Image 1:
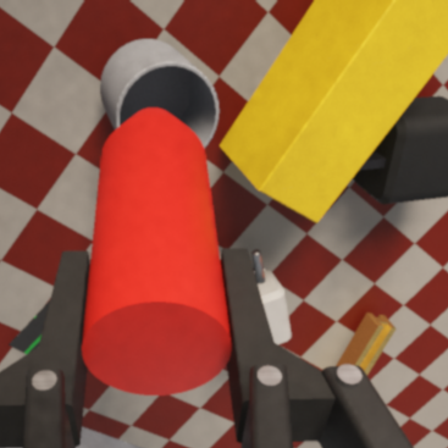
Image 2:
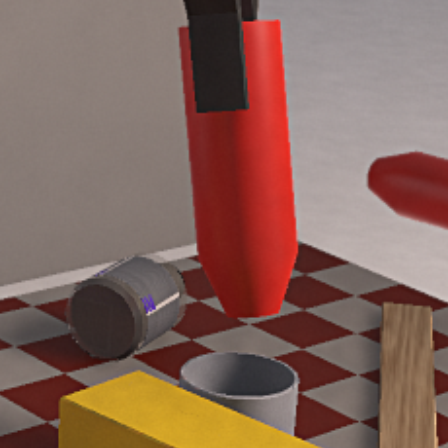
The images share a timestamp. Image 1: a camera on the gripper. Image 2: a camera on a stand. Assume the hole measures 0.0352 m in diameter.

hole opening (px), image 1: (168, 117)
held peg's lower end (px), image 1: (153, 131)
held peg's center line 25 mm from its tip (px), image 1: (153, 175)
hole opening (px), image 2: (239, 374)
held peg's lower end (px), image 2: (253, 314)
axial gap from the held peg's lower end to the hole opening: 17.2 mm
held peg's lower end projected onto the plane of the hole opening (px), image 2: (249, 363)
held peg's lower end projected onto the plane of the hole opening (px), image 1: (142, 115)
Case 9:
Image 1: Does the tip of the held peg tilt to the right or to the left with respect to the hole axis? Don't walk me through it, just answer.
right
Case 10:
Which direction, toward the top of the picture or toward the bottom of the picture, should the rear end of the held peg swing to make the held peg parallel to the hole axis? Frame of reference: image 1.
up
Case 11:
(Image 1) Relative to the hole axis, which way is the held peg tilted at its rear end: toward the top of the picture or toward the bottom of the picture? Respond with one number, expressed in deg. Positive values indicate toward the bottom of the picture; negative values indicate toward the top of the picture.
+11
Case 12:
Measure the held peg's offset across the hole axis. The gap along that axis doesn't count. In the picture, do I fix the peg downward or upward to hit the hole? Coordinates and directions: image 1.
Fix it downward in the picture.
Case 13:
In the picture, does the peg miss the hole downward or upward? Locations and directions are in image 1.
It misses upward in the picture.
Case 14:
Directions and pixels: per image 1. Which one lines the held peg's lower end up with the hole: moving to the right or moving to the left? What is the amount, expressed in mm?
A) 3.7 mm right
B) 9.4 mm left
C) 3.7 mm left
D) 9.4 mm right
D
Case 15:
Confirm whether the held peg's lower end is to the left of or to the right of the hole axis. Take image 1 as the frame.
left
